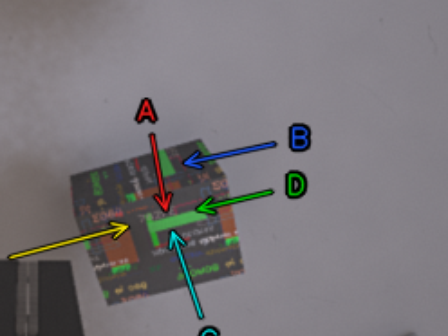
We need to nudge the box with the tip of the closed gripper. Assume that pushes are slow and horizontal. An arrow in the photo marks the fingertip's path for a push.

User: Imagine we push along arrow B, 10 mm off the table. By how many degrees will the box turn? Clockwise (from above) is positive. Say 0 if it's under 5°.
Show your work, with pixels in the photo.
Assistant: The push goes from (274, 144) to (185, 163).
In the photo, it goes mostly left.
The center of mass is at (153, 222). Projected to the push's height, it's at (150, 214).
The push's line passes above the center of mass.
Pushing left, above the center of mass, turns it counterclockwise.
Answer: -21
